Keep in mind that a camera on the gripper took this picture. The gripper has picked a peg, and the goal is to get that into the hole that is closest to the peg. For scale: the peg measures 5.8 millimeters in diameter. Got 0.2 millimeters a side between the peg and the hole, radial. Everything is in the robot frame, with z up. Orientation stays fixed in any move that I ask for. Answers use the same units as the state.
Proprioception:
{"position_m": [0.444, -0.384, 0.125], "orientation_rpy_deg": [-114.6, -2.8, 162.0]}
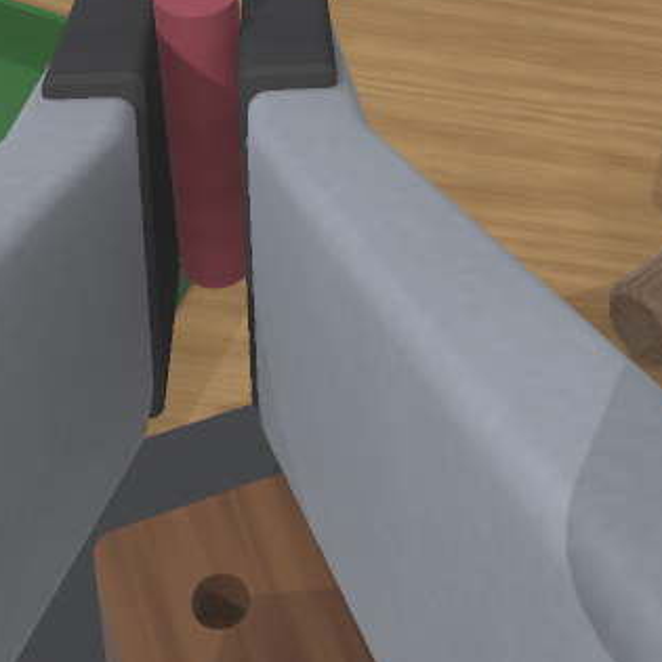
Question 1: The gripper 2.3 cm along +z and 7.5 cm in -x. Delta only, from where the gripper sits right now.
[-0.075, 0.000, 0.023]
